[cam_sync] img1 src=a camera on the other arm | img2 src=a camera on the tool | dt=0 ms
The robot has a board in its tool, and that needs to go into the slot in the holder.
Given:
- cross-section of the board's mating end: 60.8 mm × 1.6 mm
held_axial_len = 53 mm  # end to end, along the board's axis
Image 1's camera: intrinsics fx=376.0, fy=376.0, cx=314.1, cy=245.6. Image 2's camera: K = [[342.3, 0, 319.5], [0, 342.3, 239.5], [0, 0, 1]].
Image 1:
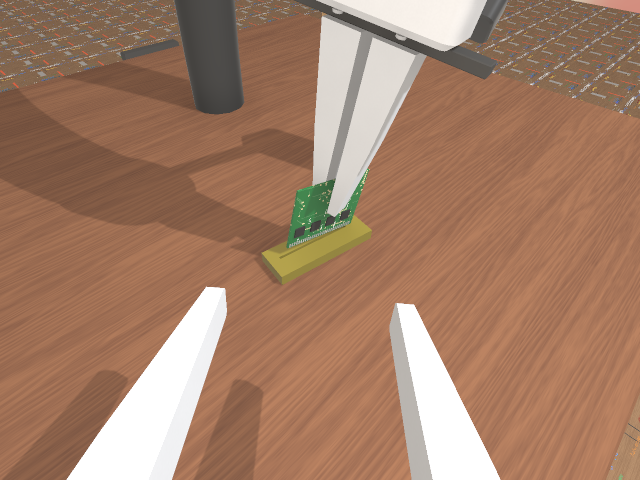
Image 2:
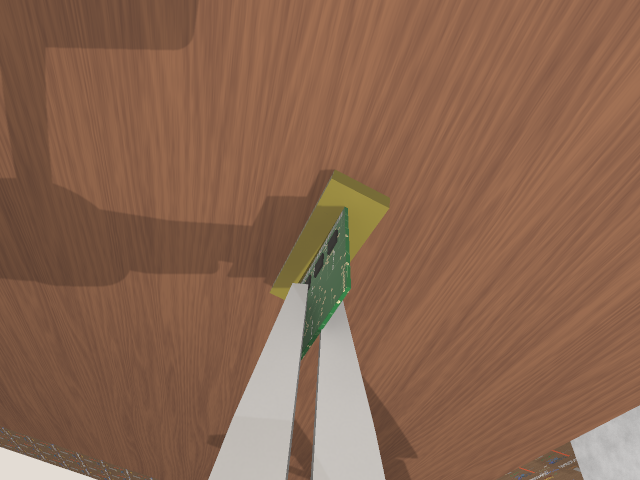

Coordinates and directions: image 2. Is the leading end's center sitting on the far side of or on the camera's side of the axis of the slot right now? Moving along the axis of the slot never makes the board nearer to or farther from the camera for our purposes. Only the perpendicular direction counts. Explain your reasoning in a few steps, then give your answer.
Image 2: leading end at (318, 256), slot at (315, 258)
Image 1: leading end at (320, 234), slot at (314, 241)
Let g be the gap along the axis, d the offset away from image 2's camera, and s the offset to the right in image 2
s ≈ 1.0 mm
In image 2 it looks -1.5 mm out along the axis: 0.67 g + 0.74 d = -1.5
In image 1 it looks 5.0 mm out along the axis: 0.71 g - 0.52 d - 0.49 s = 5.0
Solving: g = 3.8 mm, d = -5.4 mm
Final answer: camera's side
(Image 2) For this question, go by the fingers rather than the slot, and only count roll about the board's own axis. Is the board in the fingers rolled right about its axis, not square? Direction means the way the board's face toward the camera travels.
yes
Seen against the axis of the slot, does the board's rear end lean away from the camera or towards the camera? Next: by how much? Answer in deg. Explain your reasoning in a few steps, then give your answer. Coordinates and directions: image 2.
Leading end at (318, 256)
50 mm back along its center line: (310, 337)
If it were straight, that would be at (291, 340)
The difference has a component of 7.7 px towards the camera
At about 1.59 px/mm, that's 7.7 / 1.59 = 4.8 mm
Its rear end leans asin(4.8 / 50) = 6° that way, so its leading end points away from the camera
Final answer: towards, 6 degrees
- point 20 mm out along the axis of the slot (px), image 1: (314, 221)
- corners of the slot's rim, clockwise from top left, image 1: (279, 256), (343, 225), (345, 226), (281, 258)
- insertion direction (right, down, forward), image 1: [-0.02, 0.70, 0.72]
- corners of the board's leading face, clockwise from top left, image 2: (343, 208), (346, 209), (296, 296), (294, 295)
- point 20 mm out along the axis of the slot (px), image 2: (306, 286)
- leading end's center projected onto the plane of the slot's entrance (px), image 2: (319, 251)
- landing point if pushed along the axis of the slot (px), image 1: (319, 238)
